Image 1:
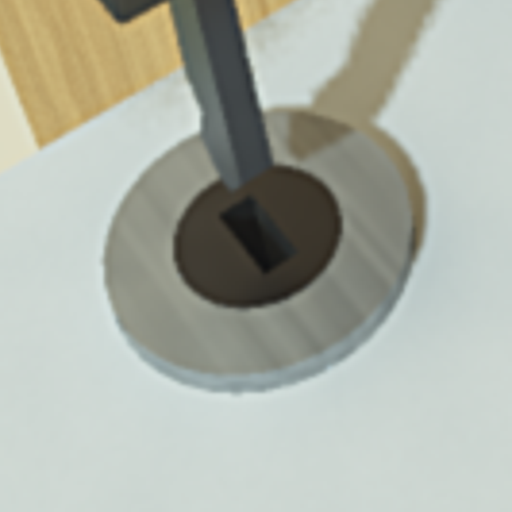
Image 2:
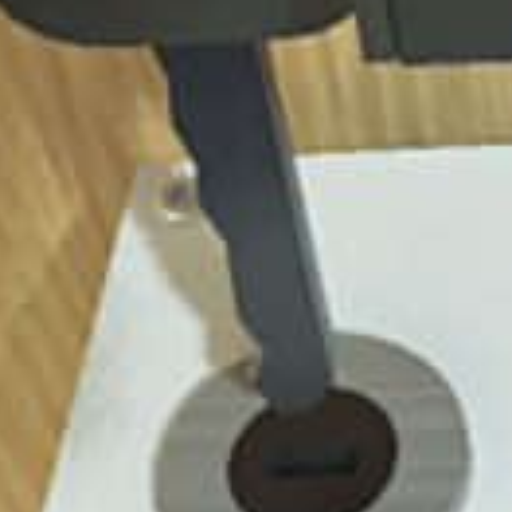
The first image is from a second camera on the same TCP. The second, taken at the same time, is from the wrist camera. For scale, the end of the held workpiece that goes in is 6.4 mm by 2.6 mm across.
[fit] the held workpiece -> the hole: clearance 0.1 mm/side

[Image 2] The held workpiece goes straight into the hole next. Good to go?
Yes. It's lined up and straight, so guide it straight in.

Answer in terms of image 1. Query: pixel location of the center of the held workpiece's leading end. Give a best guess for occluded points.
[240, 172]

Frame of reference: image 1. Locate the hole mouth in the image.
[257, 233]

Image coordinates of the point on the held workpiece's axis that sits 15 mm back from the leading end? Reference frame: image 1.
[203, 28]

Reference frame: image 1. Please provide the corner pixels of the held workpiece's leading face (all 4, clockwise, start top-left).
[217, 174], [249, 154], [264, 171], [231, 191]

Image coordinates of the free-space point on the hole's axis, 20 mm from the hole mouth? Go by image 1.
[208, 51]

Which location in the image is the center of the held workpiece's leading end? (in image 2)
[296, 396]

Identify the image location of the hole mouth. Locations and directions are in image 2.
[313, 458]

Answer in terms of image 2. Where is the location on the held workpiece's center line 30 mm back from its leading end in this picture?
[214, 74]

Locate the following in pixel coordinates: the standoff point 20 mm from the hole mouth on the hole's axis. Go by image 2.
[263, 273]

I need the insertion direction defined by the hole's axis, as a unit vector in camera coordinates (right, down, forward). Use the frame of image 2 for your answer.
[0.06, 0.78, 0.63]

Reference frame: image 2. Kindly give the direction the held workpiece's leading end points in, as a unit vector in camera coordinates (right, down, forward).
[0.06, 0.78, 0.62]

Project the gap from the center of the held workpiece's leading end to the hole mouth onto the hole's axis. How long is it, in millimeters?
7.2 mm

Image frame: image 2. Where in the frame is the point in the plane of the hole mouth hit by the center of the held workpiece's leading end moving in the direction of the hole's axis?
[313, 458]

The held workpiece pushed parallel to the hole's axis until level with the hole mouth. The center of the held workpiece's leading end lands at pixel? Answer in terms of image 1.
[257, 234]

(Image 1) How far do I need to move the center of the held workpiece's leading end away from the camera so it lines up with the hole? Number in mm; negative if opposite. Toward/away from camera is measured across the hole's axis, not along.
0.0
